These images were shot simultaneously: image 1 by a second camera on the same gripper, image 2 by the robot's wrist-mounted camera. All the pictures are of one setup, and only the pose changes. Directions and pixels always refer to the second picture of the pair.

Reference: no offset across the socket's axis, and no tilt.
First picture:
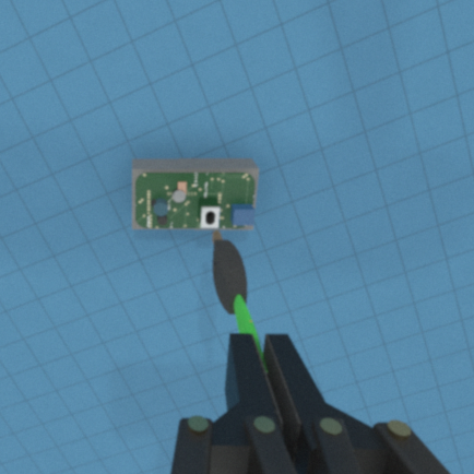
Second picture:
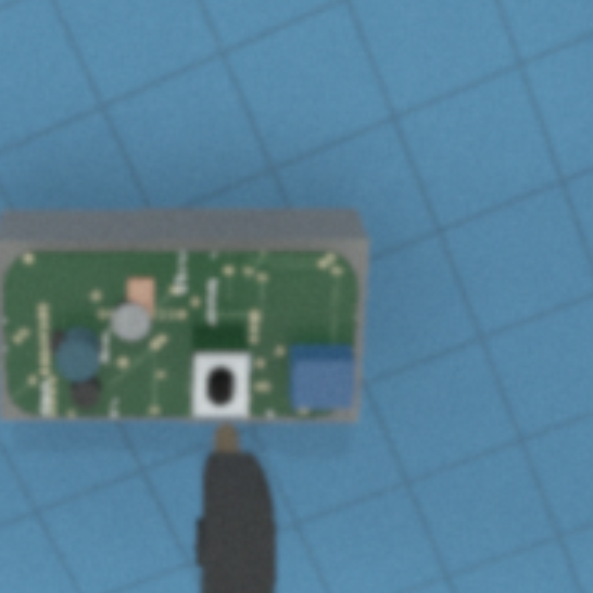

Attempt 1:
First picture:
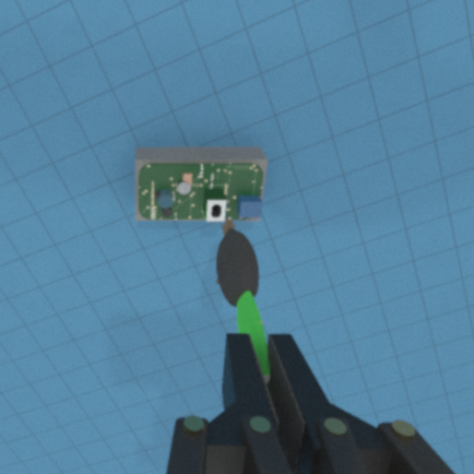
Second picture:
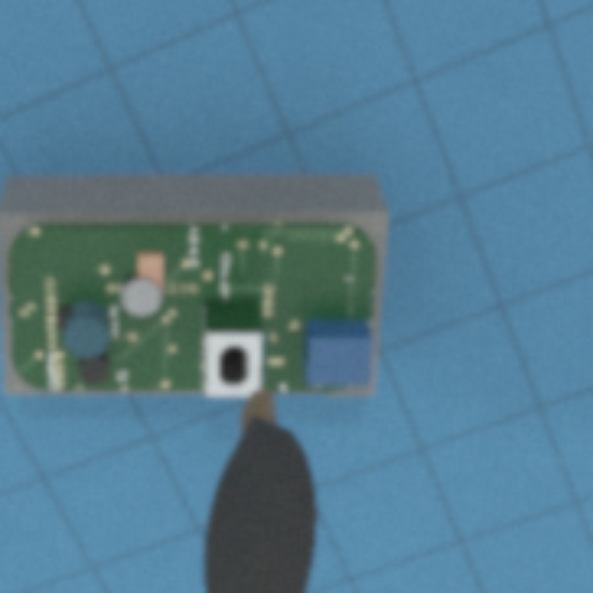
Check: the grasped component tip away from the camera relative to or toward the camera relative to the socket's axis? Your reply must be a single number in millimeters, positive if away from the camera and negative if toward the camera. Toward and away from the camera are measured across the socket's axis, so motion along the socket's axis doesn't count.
-1.0
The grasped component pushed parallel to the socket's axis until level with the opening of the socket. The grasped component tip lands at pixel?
[252, 358]
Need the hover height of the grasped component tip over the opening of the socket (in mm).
15.3 mm

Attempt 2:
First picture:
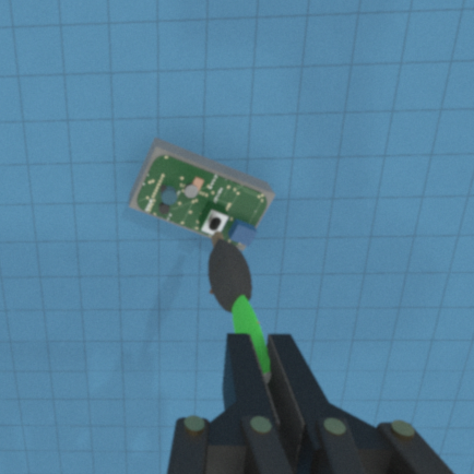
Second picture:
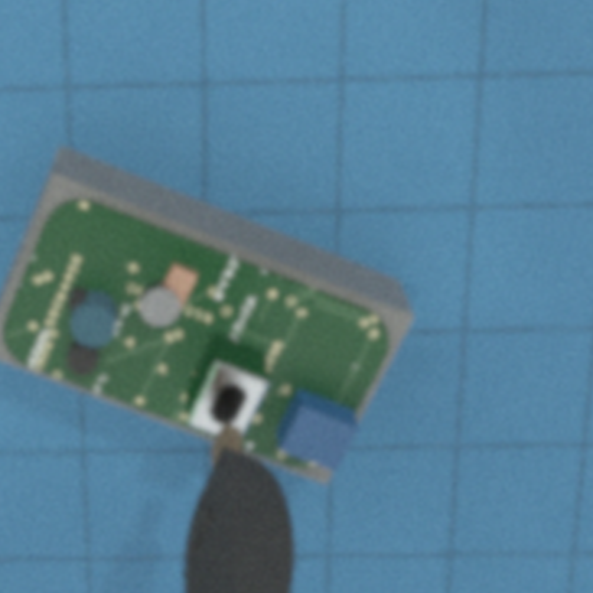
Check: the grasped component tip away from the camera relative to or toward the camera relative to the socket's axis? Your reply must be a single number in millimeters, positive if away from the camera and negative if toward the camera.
1.5
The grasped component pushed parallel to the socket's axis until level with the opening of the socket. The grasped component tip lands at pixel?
[223, 413]
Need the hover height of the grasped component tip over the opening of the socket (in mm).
10.1 mm
